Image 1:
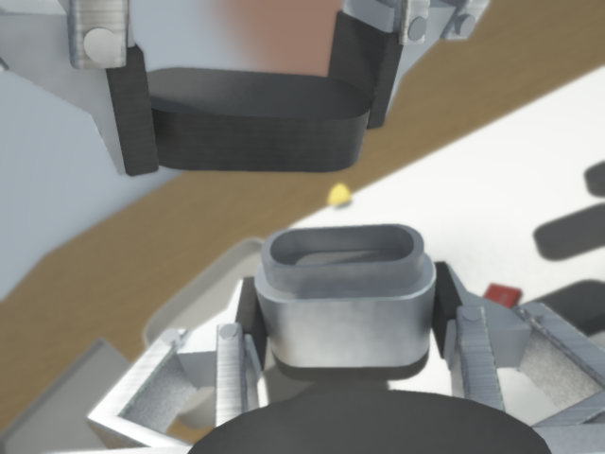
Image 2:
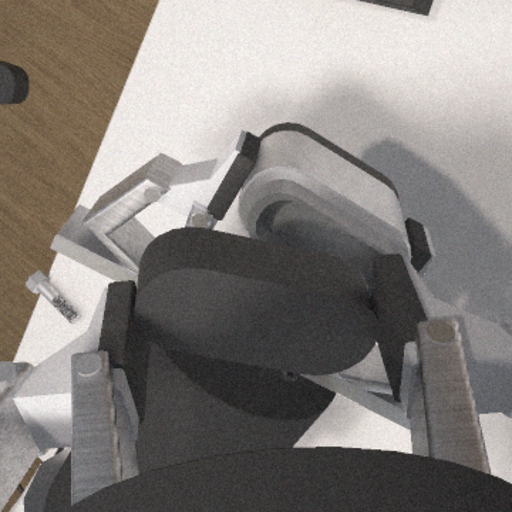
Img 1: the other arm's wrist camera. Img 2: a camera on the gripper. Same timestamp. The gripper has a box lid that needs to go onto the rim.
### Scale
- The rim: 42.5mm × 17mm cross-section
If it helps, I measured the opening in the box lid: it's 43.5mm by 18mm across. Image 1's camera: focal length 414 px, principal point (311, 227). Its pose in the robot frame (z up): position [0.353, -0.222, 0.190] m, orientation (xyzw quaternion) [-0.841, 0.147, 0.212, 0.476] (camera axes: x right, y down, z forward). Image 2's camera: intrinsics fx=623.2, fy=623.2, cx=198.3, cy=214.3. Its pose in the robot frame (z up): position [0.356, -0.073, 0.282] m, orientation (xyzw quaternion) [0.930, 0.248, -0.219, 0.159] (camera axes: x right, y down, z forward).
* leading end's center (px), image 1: (254, 144)
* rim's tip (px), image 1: (340, 244)
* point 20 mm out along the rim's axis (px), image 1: (334, 177)
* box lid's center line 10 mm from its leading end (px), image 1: (255, 102)
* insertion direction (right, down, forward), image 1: [0.11, 0.81, 0.58]
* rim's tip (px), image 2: (324, 250)
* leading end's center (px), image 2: (253, 282)
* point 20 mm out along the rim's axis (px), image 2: (324, 295)
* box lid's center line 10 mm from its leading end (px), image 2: (257, 317)
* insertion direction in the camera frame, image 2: [0.17, -0.46, 0.87]
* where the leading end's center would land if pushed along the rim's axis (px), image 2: (265, 216)
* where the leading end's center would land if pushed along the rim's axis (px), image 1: (275, 248)

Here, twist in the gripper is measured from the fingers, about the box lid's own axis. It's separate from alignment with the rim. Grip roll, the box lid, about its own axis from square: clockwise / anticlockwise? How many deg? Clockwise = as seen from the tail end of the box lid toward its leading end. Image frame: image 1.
clockwise, 23 deg

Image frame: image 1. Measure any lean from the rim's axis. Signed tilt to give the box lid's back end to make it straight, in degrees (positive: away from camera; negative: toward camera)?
+6°

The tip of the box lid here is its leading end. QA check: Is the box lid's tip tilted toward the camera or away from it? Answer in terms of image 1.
The tip is tilted 6° away from the camera.

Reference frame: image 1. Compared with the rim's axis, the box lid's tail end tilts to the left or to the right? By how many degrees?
right, 13 deg

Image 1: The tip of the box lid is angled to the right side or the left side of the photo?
It is angled to the left side.

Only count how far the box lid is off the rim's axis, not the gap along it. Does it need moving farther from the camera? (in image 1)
No.

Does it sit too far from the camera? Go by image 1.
Yes.

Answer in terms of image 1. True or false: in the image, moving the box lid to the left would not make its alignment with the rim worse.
False

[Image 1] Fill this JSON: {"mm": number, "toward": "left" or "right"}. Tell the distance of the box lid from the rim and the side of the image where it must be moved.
{"mm": 17.1, "toward": "right"}

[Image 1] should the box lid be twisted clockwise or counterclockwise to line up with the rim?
clockwise
